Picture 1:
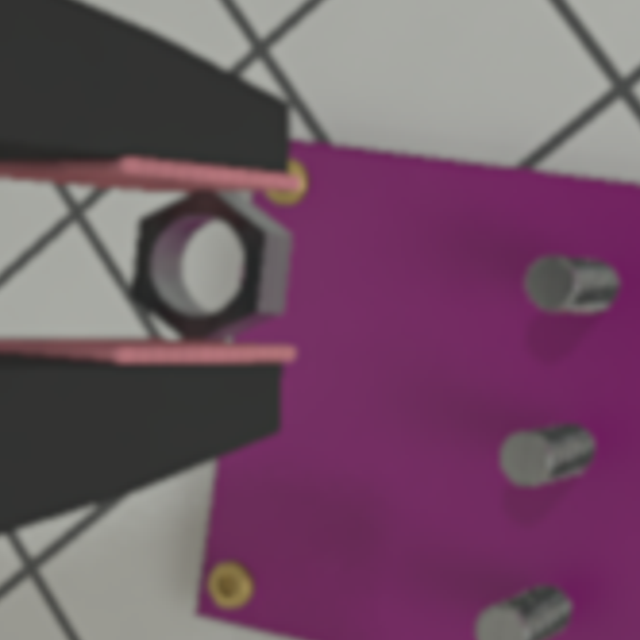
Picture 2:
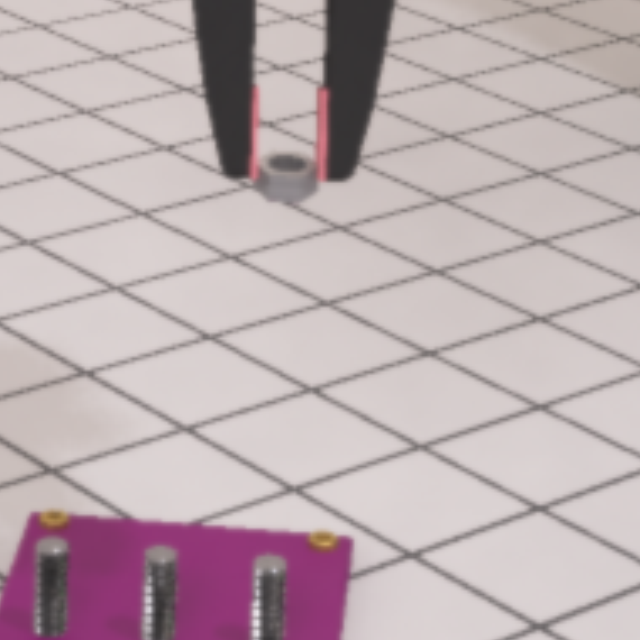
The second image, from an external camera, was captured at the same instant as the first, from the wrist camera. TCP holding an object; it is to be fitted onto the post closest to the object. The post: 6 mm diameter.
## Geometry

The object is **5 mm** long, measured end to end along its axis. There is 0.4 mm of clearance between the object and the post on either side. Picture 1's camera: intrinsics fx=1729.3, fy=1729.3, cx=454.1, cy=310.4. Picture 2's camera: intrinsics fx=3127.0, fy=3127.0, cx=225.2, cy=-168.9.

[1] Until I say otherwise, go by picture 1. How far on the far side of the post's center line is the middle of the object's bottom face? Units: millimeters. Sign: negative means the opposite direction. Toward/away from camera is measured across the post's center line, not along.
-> 2.3
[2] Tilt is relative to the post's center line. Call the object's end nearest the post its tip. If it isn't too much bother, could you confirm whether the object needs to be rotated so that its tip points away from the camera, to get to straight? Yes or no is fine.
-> No
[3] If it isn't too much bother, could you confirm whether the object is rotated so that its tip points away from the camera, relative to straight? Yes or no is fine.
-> Yes
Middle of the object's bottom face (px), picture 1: (226, 267)
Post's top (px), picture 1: (551, 283)
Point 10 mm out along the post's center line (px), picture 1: (520, 281)
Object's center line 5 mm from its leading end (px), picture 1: (198, 264)
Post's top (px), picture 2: (270, 562)
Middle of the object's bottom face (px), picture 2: (285, 190)
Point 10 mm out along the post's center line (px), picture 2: (272, 509)
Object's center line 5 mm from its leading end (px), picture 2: (287, 164)
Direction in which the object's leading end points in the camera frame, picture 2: [-0.05, 0.94, 0.33]
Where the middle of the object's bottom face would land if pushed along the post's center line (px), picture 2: (269, 555)
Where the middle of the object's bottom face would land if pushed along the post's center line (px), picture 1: (530, 283)
